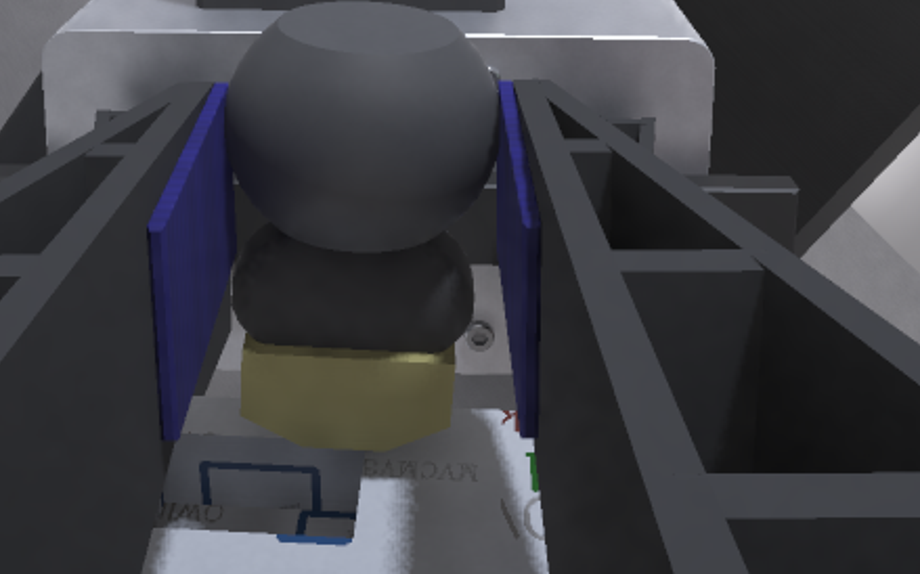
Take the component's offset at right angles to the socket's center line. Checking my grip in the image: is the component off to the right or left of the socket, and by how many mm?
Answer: Right, 8.7 mm

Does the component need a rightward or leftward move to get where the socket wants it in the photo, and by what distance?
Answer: Leftward, 8.7 mm

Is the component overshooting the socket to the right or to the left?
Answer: right

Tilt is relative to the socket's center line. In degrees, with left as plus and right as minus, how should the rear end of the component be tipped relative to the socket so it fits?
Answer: +4.4°

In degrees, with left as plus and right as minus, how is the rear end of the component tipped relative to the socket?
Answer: -4.4°

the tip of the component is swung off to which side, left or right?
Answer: left

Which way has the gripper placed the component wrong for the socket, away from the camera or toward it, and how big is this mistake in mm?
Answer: Away from the camera, 2.9 mm.

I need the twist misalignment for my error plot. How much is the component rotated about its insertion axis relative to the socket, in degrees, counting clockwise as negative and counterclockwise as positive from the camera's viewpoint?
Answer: 3.7°

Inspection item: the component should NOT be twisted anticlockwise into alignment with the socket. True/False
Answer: True

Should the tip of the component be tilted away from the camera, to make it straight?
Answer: Yes

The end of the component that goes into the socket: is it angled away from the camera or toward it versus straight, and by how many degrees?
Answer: Toward the camera, 3.5°
